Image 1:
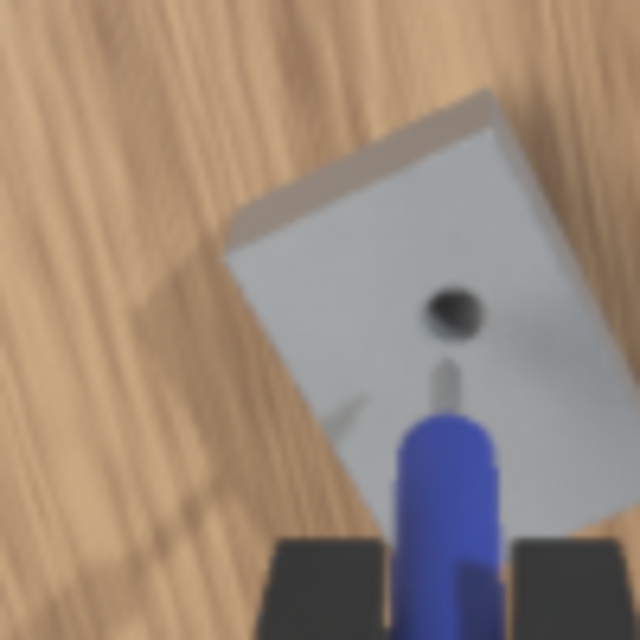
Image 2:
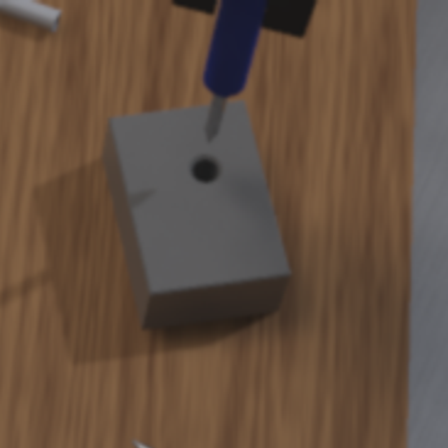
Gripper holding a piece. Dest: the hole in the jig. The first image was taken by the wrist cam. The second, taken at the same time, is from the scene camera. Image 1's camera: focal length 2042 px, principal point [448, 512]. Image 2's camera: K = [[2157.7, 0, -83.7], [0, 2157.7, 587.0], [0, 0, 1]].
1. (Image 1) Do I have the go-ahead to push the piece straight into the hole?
Yes. It's lined up and straight, so slide it straight in.
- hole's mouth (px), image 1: [453, 319]
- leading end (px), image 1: [446, 357]
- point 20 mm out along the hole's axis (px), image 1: [454, 395]
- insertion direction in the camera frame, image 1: [0.00, -0.46, 0.89]
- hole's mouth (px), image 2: [205, 169]
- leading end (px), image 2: [208, 142]
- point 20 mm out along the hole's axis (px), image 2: [218, 117]
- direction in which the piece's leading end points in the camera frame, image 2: [-0.01, 0.37, 0.93]
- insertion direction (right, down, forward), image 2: [-0.01, 0.38, 0.93]
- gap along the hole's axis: 10.3 mm
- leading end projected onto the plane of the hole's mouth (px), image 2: [202, 168]
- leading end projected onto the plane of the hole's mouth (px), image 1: [446, 319]

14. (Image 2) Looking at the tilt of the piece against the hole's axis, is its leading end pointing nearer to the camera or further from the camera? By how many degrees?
further, 1°
